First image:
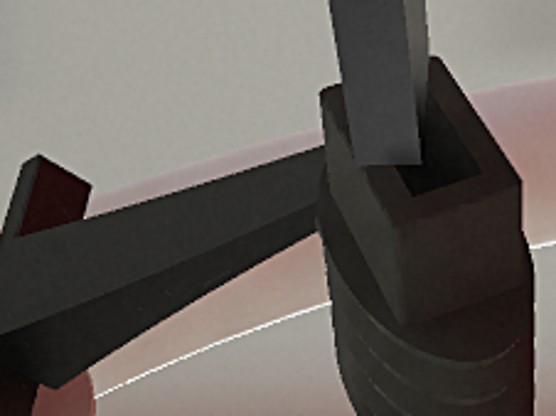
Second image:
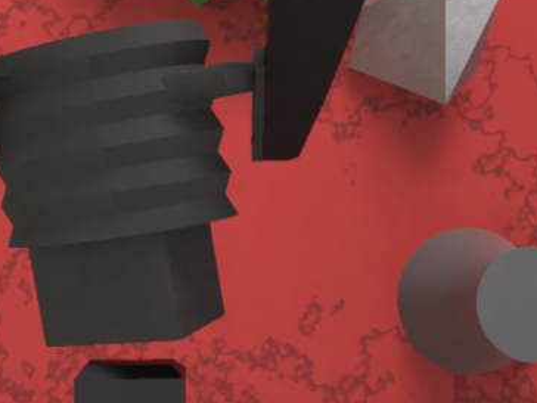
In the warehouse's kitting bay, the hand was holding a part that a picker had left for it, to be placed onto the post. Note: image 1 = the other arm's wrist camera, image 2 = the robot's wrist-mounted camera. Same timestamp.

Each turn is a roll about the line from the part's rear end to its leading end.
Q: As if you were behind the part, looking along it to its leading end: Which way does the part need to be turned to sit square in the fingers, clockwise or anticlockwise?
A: anticlockwise
